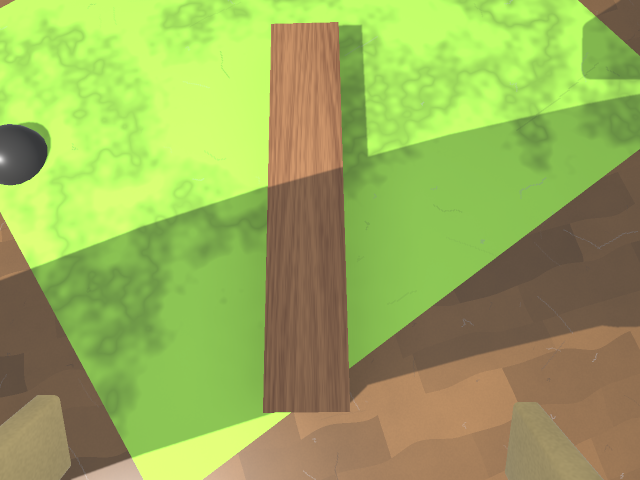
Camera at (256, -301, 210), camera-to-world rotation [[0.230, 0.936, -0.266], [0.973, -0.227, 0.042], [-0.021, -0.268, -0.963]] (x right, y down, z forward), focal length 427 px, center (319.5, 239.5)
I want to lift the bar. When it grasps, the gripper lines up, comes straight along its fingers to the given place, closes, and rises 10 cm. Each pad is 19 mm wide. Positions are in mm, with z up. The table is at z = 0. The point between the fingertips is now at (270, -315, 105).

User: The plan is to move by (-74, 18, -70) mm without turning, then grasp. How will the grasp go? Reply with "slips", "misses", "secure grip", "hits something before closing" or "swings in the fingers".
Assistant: misses
